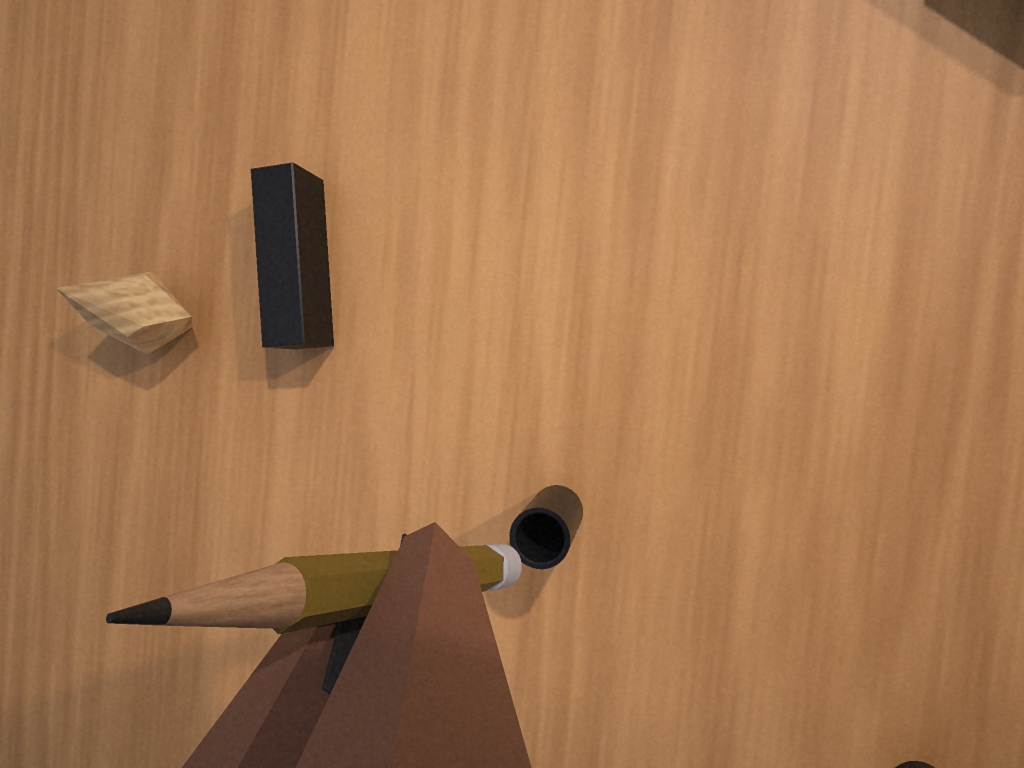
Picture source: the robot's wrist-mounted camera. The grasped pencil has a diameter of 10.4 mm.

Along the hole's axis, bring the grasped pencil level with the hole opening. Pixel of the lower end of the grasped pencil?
(533, 526)

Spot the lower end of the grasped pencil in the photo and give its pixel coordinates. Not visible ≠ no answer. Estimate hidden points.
(504, 565)

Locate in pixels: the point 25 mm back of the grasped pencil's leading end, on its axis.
(455, 572)

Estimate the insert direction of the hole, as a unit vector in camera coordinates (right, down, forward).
[0.21, -0.02, 0.98]

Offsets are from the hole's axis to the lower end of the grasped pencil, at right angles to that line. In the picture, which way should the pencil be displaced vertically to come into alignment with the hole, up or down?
Down

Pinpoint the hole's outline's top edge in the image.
(539, 513)

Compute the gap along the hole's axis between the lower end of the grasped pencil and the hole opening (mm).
40.1

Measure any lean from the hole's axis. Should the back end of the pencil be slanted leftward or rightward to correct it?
It should be slanted rightward.

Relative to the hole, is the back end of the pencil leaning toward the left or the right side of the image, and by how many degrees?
Toward the left side, 12 degrees

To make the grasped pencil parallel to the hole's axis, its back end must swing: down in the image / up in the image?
down

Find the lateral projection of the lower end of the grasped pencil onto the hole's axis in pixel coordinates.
(512, 580)

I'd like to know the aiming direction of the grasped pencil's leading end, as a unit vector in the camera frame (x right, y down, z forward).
[0.41, 0.20, 0.89]
